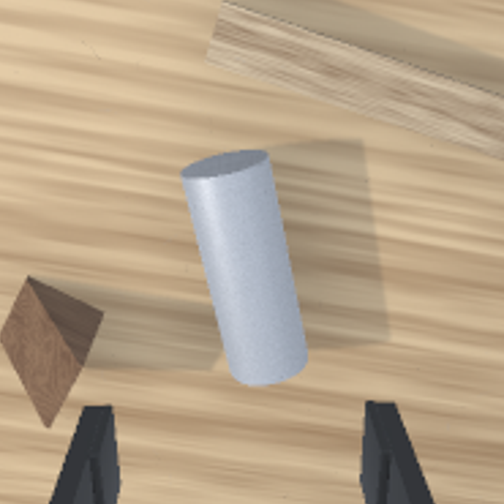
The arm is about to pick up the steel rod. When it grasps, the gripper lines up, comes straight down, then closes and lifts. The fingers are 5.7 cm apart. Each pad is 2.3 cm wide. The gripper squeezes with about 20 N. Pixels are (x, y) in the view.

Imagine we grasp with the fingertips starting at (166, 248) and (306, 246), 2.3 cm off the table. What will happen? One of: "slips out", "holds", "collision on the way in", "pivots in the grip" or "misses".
slips out
